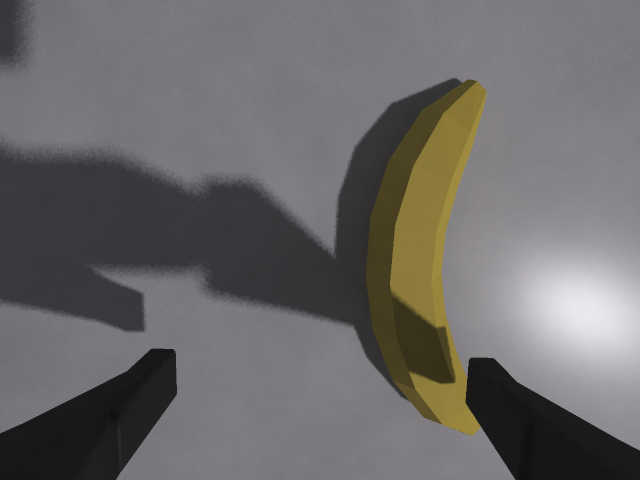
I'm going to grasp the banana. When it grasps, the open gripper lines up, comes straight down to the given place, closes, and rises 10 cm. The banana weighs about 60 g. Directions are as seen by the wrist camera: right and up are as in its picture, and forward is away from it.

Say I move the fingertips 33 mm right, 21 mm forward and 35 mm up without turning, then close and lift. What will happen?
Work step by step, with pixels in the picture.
Open fingertips: [278, 267] and [528, 274]
Their height above the table: 6 mm
Way in: clear.
The fingers overlap it by 19 mm from their tips.
Width at the pads: 29 mm
Once gripped, the pads press on it about 5° from head-on.
Weight: about 60 g
Center of mass: [421, 273], 7 mm horizontally from the middle of where it's gripped
The pads can hold that.
Answer: It's held firmly, and lifts cleanly.
